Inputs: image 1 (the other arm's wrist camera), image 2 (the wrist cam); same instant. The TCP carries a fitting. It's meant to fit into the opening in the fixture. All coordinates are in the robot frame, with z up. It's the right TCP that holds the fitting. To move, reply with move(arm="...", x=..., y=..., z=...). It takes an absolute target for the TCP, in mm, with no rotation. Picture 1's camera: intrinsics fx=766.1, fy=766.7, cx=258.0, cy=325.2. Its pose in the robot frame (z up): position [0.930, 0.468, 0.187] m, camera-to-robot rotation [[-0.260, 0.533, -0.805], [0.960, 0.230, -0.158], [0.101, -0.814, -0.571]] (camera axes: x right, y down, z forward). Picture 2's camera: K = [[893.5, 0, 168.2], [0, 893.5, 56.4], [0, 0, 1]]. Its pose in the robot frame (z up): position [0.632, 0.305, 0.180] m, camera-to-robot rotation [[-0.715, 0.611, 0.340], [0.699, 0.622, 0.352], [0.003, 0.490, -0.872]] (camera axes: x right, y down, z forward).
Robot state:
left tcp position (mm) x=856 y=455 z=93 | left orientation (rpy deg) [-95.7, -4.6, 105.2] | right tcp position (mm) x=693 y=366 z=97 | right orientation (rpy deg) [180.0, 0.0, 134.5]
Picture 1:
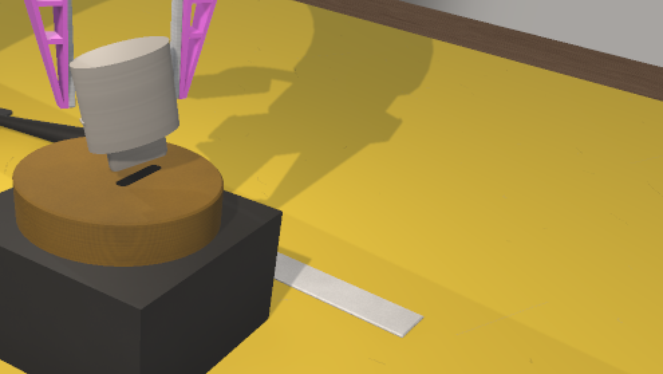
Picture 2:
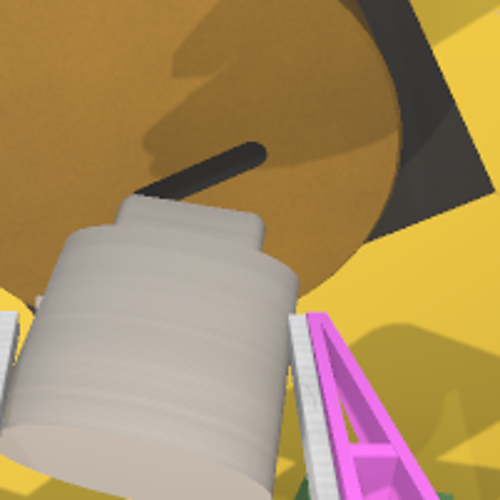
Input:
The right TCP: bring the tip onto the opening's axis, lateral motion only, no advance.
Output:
move(arm="right", x=691, y=365, z=97)
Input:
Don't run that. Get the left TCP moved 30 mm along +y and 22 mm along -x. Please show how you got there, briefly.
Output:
Now at x=856 y=455 z=93
Move by x=-22 y=30 z=0
x: 856 - 22 = 834
y: 455 + 30 = 485
z: 93 + 0 = 93
So: move(arm="left", x=834, y=485, z=93)
